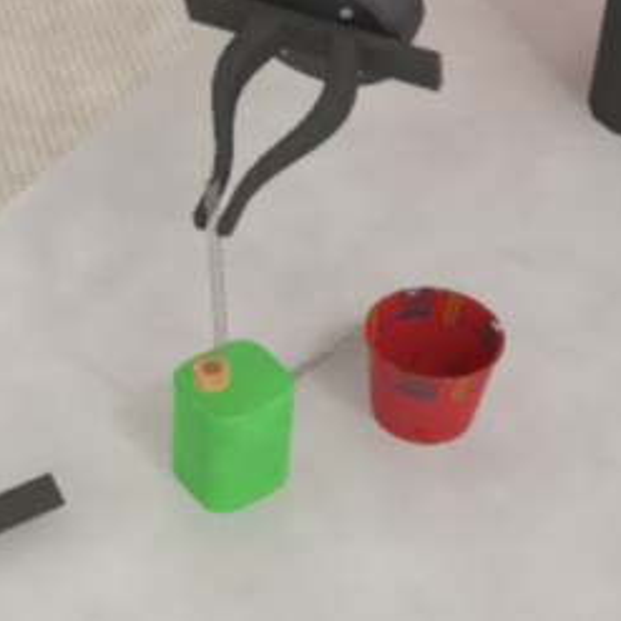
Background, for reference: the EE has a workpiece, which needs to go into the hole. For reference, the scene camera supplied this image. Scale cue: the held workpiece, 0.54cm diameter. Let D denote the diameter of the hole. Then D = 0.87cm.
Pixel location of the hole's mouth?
(211, 367)
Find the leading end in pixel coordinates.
(221, 357)
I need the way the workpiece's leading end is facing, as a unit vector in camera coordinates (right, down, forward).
[0.04, 0.72, 0.69]
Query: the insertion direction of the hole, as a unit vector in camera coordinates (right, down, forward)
[-0.03, 0.74, 0.67]
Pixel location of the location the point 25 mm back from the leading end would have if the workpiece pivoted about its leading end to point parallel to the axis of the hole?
(223, 311)
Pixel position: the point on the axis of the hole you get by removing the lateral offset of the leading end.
(211, 359)
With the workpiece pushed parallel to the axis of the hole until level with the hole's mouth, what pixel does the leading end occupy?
(221, 365)
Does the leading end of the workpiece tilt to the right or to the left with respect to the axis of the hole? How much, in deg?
4 deg right
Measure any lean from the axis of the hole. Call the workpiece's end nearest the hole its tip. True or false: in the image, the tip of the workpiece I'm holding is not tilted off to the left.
True
